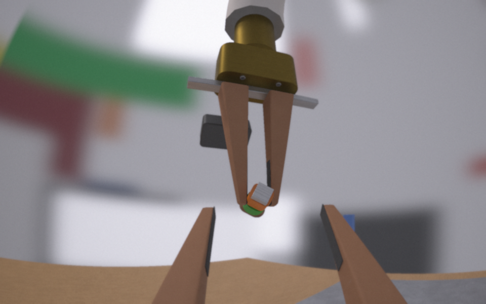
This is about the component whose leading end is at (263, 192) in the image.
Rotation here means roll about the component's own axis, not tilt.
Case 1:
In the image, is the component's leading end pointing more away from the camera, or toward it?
toward
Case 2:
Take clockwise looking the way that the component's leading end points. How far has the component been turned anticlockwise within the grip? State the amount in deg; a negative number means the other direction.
27
